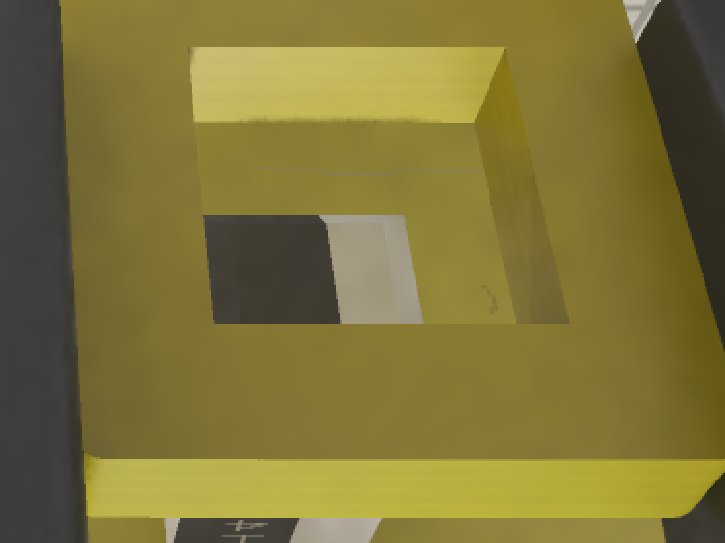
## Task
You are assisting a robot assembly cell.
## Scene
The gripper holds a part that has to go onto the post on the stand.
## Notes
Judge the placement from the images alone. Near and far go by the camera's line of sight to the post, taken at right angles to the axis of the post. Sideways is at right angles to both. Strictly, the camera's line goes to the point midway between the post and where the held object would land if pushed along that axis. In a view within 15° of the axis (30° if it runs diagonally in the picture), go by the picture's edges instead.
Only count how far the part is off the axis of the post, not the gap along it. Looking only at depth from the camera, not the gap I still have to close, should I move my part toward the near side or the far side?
Toward the far side.
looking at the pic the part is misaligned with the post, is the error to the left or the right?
to the right
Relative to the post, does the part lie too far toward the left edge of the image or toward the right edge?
It lies too far toward the right edge.
